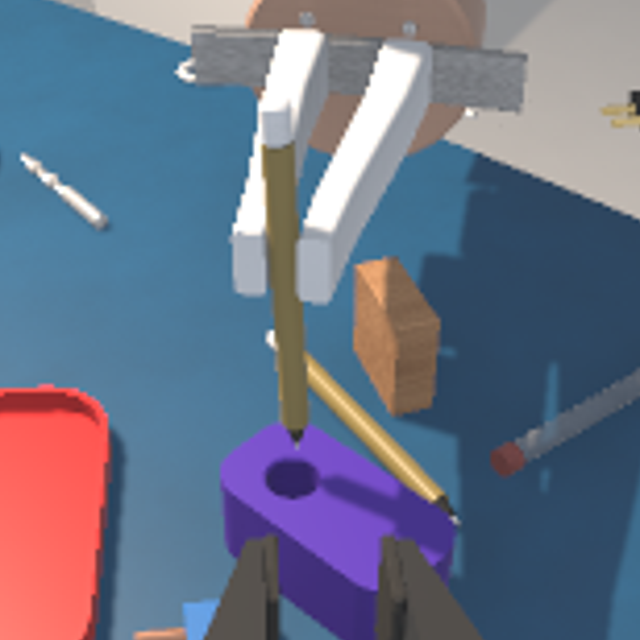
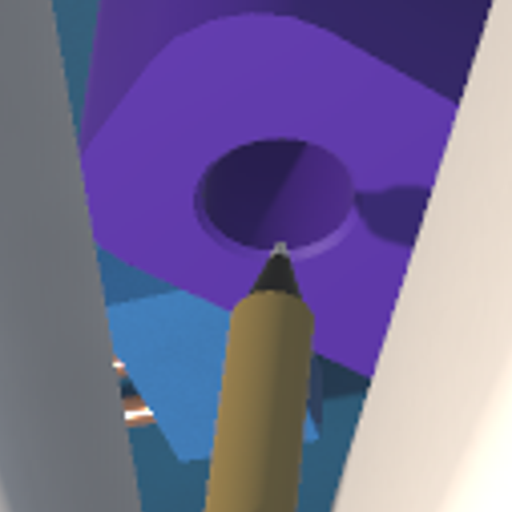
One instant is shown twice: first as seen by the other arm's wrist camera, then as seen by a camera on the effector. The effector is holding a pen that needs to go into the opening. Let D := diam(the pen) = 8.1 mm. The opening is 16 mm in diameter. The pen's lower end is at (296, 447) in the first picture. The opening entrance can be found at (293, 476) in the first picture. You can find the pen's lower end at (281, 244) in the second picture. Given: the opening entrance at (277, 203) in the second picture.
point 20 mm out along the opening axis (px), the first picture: (292, 428)
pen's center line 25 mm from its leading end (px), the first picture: (292, 381)
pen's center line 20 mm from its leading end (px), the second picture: (263, 397)
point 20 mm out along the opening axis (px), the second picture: (269, 349)
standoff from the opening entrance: 9.1 mm
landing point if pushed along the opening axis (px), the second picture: (284, 179)
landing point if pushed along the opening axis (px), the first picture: (297, 469)
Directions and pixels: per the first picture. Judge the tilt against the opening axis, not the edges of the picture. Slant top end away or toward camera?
toward
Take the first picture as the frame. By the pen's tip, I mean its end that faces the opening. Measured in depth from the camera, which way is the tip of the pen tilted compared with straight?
Toward the camera
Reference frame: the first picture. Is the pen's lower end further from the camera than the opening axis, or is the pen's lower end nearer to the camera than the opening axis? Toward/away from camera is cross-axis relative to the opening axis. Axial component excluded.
further
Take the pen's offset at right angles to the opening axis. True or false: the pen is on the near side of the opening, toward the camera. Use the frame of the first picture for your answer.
False
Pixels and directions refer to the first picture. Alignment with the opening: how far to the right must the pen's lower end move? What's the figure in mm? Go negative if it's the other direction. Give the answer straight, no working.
-1.2
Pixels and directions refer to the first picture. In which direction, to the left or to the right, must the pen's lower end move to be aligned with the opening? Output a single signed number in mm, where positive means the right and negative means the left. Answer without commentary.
-1.2
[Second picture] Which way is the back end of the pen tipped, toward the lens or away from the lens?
Toward the lens
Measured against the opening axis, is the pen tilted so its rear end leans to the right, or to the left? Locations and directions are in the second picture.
left
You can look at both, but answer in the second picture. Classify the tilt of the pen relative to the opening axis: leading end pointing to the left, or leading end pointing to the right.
right
